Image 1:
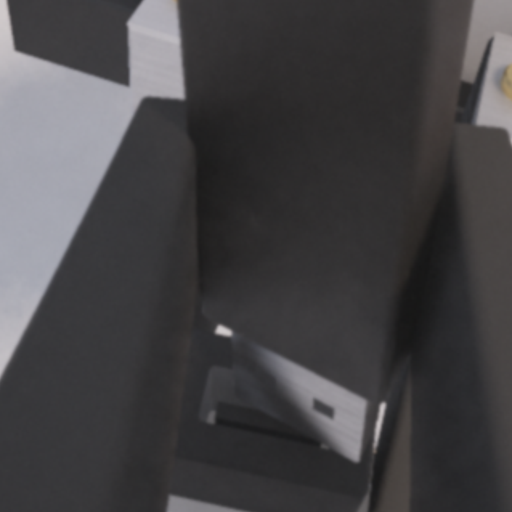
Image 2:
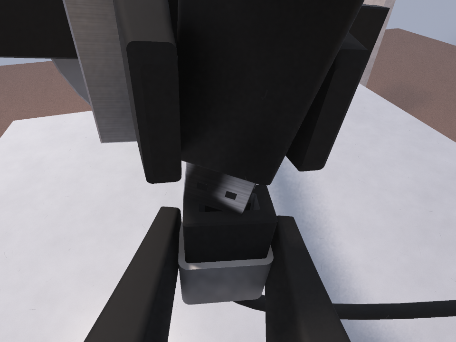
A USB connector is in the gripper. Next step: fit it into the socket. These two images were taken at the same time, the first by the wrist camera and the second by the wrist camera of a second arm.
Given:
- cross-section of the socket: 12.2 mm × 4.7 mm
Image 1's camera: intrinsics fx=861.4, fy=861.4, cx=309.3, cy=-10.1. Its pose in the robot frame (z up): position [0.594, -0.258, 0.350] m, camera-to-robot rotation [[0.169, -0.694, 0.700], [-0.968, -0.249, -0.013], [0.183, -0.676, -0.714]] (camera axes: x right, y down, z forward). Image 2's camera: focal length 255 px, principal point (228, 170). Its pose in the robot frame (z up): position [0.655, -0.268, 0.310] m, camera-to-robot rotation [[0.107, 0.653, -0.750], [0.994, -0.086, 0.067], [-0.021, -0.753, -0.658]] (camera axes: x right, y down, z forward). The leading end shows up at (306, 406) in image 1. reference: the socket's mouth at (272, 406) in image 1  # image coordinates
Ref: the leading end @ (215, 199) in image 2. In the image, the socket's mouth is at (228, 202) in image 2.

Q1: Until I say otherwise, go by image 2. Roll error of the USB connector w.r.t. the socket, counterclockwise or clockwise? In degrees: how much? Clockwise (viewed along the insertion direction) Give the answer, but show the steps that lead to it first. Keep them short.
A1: Across its leading end, its midline runs from (186, 190) to (244, 208)
Matched to the socket, that would run from (184, 198) to (244, 200)
So it's rolled about 19° clockwise
Final answer: Clockwise, 19 deg

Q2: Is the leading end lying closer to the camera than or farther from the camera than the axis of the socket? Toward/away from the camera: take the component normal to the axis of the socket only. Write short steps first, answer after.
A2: Image 2: leading end at (215, 199), socket at (228, 202)
Image 1: leading end at (306, 406), socket at (272, 406)
Let g be the gap along the axis, d the offset away from image 2's camera, and s the offset to the right in image 2
s ≈ -2.8 mm
In image 2 it looks 0.3 mm out along the axis: 0.69 g + 0.73 d + 0.03 s = 0.3
In image 1 it looks 0.5 mm out along the axis: 0.31 g - 0.94 d + 0.15 s = 0.5
Solving: g = 1.2 mm, d = -0.6 mm
Final answer: Closer

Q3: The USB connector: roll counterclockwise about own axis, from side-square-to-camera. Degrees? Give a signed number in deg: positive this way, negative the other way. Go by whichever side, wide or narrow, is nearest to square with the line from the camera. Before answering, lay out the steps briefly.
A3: Across its leading end, its midline runs from (186, 190) to (244, 208)
Square to the camera, that would run from (185, 191) to (244, 206)
So it's rolled about 3° clockwise
Final answer: -3

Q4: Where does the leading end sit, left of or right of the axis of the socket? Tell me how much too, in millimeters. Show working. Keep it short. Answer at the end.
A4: Leading end at (215, 199), socket at (228, 202)
Gap along the axis ≈ 1.2 mm
Pushed straight in, it lands at (214, 203)
Its miss has a component of 13.7 px left
Scale that way ≈ 4.94 px/mm
Offset = 13.7 / 4.94 = 2.8 mm
Final answer: Left, 2.8 mm

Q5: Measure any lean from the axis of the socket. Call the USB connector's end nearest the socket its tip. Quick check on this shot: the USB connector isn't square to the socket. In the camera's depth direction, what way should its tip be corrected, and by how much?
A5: Toward the camera, 9°

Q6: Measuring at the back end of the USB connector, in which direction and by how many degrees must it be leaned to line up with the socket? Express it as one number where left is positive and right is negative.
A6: +7°

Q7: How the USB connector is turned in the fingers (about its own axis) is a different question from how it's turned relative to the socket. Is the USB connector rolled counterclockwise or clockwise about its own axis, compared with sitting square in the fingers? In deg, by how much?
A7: Clockwise, 25 deg
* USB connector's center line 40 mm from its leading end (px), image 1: (320, 48)
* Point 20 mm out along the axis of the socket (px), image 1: (289, 310)
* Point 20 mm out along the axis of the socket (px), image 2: (237, 112)
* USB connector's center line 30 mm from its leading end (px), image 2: (254, 47)
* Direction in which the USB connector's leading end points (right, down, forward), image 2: [-0.18, 0.64, 0.74]
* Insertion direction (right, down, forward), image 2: [-0.07, 0.77, 0.64]
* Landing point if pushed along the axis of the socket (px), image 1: (304, 411)

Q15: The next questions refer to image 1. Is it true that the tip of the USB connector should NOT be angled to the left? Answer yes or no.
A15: no

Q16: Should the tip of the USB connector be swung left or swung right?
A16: It should be swung left.
